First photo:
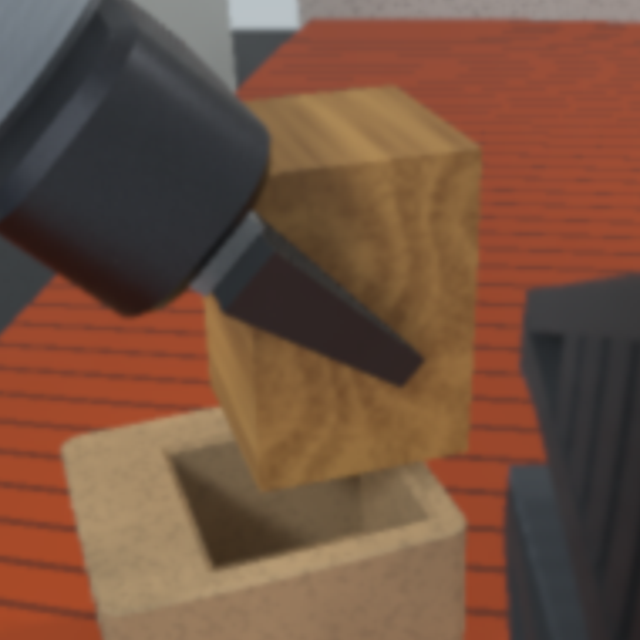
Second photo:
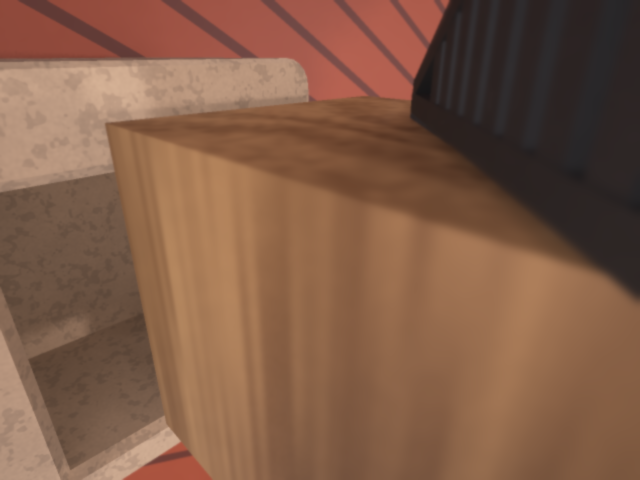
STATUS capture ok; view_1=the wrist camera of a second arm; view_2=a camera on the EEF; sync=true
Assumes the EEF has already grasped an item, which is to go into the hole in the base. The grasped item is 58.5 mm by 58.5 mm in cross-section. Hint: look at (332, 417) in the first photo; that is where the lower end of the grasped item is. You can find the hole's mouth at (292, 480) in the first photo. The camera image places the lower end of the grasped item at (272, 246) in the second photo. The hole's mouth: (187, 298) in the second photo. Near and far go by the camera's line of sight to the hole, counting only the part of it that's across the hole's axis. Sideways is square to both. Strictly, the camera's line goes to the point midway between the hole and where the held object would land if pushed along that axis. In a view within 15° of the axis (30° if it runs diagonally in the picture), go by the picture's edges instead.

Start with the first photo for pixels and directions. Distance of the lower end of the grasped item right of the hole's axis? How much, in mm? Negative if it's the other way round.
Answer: +12.8

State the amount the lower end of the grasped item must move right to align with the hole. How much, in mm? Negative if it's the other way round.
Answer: -12.8
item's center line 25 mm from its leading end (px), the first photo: (331, 340)
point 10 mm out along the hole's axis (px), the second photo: (210, 317)

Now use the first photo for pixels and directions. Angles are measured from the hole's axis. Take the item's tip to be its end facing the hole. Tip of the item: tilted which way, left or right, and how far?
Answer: 2° to the left

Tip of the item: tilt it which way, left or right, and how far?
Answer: 2° to the right
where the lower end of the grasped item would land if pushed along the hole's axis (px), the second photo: (244, 232)
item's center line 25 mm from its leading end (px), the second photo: (363, 289)
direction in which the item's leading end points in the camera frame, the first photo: [0.03, 0.90, 0.44]
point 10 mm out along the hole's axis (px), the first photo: (289, 450)

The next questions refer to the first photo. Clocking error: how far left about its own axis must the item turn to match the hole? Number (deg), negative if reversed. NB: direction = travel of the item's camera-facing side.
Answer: 0

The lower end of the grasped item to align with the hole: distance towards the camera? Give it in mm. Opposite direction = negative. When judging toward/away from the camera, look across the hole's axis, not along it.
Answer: +14.7

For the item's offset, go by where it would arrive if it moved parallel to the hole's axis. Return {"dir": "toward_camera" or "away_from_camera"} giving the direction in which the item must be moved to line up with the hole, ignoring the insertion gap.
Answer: {"dir": "toward_camera"}
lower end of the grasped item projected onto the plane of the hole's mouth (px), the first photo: (334, 448)
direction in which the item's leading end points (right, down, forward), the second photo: [-0.72, -0.30, 0.63]
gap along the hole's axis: 10.6 mm

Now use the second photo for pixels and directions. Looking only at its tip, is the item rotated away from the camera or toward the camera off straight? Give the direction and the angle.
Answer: Toward the camera, 2°

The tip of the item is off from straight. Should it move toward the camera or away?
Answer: away
